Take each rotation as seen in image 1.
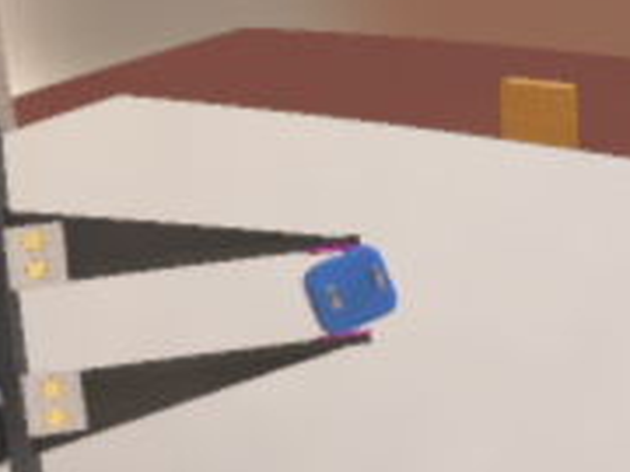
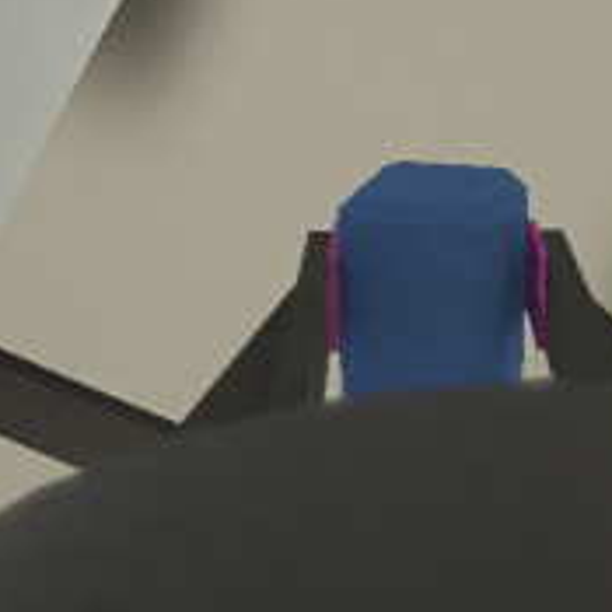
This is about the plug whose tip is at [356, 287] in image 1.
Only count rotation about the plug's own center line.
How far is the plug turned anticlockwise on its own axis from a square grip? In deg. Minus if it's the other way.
15.9
